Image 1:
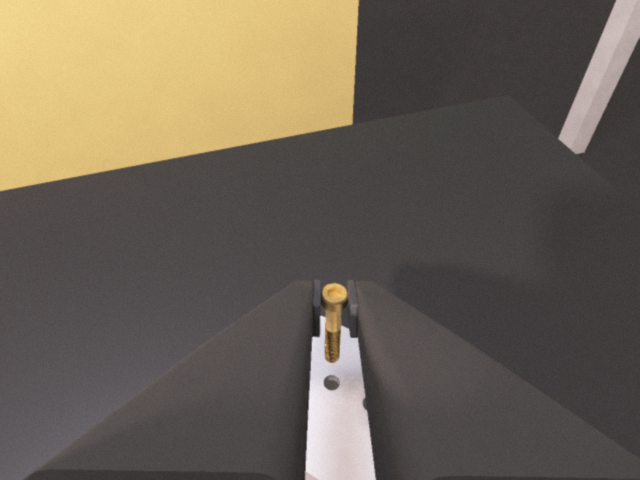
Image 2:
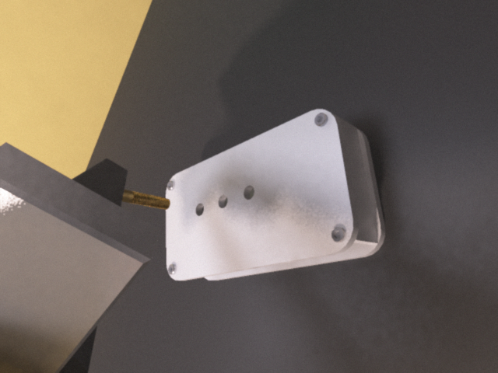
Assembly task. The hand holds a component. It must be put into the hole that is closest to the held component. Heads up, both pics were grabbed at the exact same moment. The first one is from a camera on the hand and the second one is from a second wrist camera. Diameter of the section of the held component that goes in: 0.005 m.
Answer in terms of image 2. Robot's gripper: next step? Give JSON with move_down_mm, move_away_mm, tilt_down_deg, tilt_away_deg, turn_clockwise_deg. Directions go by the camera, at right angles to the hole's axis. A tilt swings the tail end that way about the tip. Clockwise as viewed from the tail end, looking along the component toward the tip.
{"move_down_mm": -0.1, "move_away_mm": -0.1, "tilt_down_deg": 1, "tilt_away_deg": -1, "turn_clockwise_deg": 0}
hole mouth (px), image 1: (331, 382)
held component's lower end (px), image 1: (331, 356)
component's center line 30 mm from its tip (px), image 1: (334, 299)
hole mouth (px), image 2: (199, 209)
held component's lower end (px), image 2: (167, 204)
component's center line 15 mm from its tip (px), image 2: (135, 197)
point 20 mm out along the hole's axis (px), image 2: (163, 203)
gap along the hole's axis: 18 mm
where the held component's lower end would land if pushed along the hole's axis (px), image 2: (199, 209)
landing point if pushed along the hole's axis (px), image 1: (331, 382)
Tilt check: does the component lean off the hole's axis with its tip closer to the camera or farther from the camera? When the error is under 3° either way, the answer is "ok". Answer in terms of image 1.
ok
